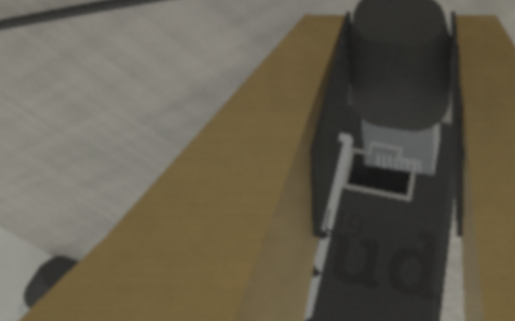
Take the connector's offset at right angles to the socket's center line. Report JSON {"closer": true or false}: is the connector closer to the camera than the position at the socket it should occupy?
{"closer": true}
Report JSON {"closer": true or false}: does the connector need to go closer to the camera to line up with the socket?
{"closer": false}
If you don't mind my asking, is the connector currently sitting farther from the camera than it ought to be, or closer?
closer
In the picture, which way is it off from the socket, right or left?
right
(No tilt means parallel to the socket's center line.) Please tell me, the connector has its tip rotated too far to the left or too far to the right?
Too far to the right.
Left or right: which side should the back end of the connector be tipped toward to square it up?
Right
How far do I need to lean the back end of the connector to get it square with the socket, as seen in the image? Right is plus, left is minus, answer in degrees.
8°
